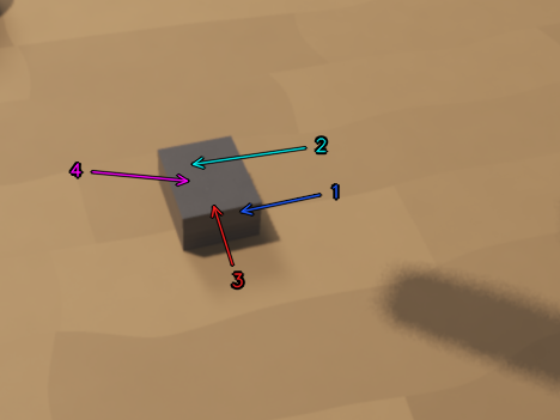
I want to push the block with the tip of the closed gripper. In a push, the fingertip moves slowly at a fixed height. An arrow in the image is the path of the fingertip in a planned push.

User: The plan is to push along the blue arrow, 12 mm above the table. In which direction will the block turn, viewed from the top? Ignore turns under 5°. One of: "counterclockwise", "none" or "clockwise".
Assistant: clockwise
